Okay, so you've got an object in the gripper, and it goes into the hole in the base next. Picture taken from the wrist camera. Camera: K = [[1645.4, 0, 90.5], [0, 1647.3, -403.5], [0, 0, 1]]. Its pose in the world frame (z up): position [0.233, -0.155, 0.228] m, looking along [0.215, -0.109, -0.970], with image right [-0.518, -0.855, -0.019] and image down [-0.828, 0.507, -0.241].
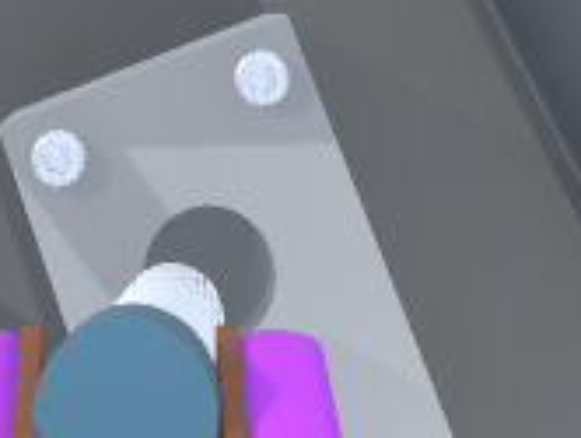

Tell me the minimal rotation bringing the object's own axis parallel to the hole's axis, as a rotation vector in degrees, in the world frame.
[2, -6, 0]
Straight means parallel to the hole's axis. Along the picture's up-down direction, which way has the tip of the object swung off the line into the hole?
Downward
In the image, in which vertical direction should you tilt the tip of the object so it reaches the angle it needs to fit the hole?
Up
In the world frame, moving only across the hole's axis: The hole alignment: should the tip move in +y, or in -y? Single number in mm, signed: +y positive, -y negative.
-5.3
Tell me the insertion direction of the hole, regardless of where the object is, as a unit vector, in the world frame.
[0.00, 0.00, -1.00]
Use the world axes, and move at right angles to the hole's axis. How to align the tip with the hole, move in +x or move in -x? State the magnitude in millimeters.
+x, 0.2 mm
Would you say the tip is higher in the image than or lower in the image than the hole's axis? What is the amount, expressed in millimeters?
Lower, 2.9 mm
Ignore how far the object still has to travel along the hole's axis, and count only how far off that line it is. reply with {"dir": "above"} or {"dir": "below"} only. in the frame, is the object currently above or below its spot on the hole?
{"dir": "below"}
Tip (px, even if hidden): x=172, y=316
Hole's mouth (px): x=209, y=275
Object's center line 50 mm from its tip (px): x=139, y=387
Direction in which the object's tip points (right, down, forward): [0.10, 0.30, 0.95]
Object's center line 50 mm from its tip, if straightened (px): x=192, y=434
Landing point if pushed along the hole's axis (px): x=170, y=303
